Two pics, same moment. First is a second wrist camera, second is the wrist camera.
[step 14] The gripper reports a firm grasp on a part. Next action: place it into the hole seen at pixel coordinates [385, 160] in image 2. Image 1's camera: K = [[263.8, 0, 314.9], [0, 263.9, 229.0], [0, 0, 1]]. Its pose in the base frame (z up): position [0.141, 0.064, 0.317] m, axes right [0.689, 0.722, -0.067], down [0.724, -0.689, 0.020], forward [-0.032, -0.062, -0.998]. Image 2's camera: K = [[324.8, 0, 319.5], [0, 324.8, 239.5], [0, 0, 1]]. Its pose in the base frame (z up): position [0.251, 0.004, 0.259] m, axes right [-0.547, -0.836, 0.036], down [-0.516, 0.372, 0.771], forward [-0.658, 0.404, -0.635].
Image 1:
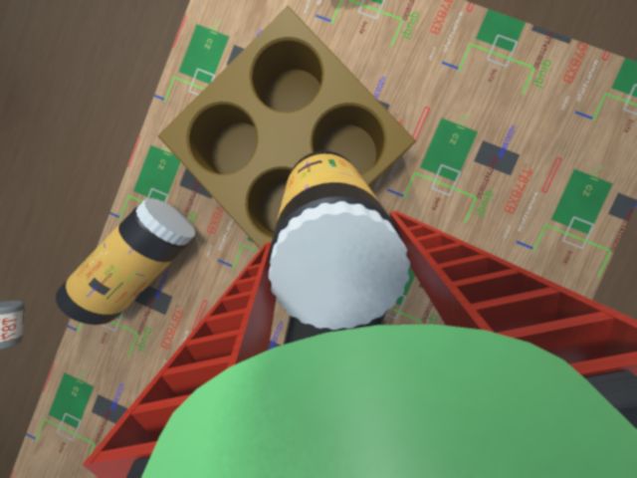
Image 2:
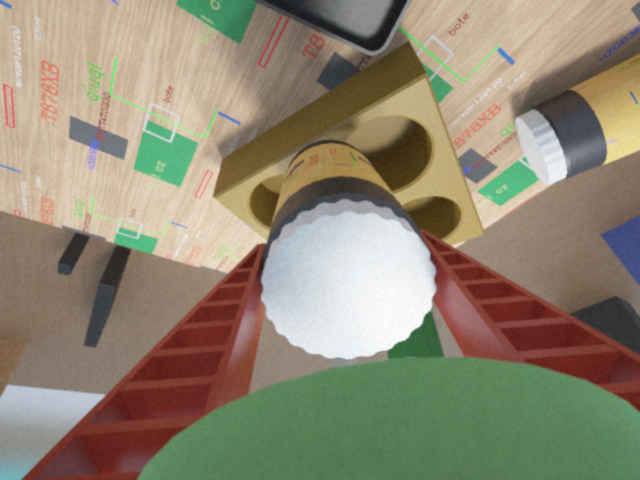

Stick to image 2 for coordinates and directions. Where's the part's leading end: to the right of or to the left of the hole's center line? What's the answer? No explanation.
Left
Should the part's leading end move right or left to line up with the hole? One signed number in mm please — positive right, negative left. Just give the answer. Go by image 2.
+44.5
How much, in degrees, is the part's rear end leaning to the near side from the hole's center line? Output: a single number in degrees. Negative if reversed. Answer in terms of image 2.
+25
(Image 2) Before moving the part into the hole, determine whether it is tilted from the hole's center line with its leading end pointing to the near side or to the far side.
Far side
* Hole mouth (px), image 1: (281, 203)
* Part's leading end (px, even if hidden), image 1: (323, 187)
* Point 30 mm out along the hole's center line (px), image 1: (275, 201)
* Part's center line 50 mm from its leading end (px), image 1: (326, 206)
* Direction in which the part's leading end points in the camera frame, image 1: [-0.02, -0.43, 0.90]
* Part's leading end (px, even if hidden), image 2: (329, 184)
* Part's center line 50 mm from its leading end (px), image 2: (333, 207)
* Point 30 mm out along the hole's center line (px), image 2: (392, 186)
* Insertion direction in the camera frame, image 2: [-0.04, -0.77, 0.64]
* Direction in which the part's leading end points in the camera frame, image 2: [-0.02, -0.43, 0.90]
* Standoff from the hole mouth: 20.3 mm
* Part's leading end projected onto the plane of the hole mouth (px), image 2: (327, 167)
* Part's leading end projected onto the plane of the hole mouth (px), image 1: (324, 189)
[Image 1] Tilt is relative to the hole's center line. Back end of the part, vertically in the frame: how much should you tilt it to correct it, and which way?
24°, up
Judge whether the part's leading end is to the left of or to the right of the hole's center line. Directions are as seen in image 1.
Right
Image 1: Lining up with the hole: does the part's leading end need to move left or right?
Left
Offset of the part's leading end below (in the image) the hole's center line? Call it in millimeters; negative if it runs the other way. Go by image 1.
-13.5
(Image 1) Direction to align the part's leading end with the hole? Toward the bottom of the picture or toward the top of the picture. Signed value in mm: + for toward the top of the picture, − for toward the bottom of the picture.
-13.5
